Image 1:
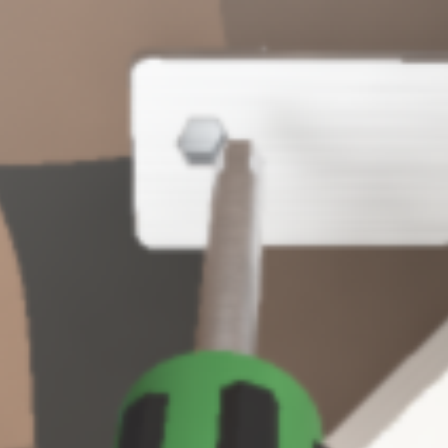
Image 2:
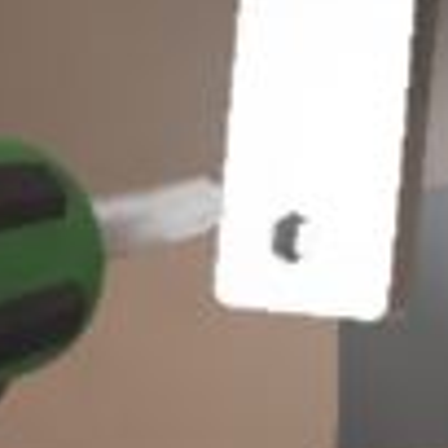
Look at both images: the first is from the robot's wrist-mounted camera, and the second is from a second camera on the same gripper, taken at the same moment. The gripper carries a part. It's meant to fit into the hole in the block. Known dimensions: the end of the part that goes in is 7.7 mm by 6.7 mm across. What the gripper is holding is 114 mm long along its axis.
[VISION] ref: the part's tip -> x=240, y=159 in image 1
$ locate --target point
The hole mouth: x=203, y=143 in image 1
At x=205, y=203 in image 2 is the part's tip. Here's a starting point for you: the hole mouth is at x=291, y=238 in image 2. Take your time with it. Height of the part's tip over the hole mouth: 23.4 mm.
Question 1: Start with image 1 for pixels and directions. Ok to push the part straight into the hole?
No. Tilt the part's tail end 9 degrees to the right and 13 degrees toward the top of the picture, pivoting on its tip. Twist it 4 degrees clockwise, as seen from its tail end. Shift the part 3.5 mm to the left and 2.7 mm toward the bottom of the picture. Then guide it straight in.
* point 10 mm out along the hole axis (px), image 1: x=209, y=158
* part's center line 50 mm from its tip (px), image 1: x=226, y=341
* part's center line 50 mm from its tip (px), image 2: x=70, y=237
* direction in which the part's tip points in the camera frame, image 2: [0.19, -0.11, 0.98]
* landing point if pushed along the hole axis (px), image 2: x=278, y=215
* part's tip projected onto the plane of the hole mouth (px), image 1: x=224, y=125
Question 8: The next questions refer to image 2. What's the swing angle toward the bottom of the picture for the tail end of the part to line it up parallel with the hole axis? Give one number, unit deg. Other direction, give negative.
-7
